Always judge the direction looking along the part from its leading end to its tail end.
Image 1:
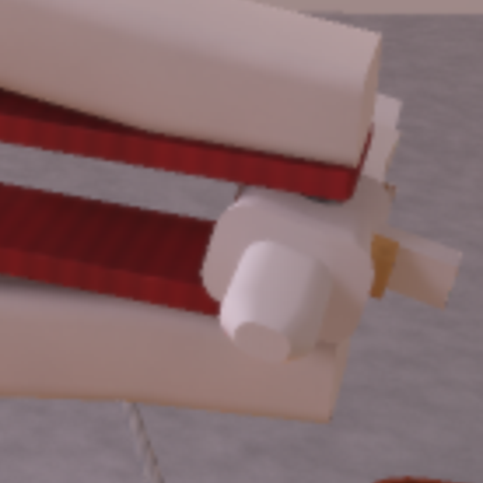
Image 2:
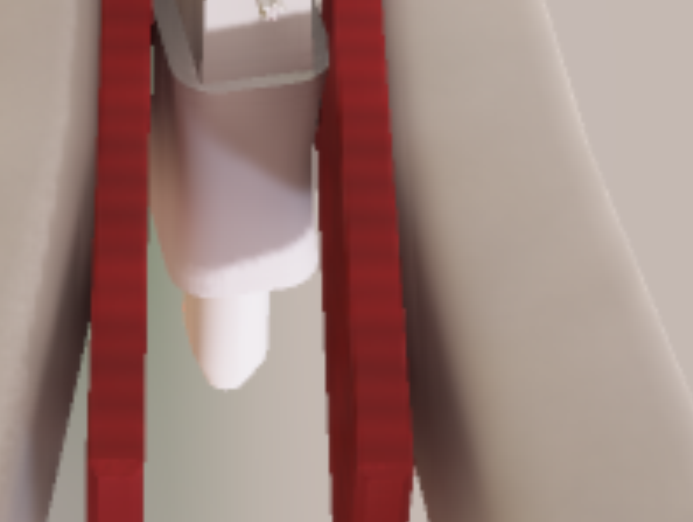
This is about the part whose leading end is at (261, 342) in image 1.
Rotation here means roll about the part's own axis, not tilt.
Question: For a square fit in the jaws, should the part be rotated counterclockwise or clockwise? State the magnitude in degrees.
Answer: 12 degrees counterclockwise
